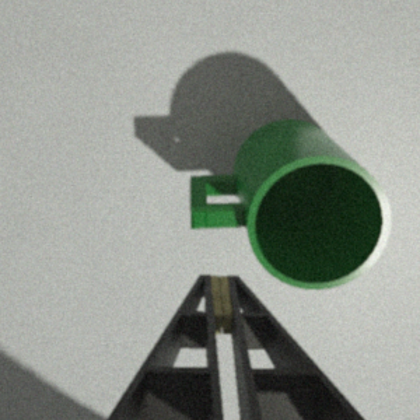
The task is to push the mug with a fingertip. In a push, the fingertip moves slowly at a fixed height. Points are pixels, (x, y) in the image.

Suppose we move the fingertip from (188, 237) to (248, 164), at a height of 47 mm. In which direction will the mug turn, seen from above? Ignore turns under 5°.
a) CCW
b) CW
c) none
b
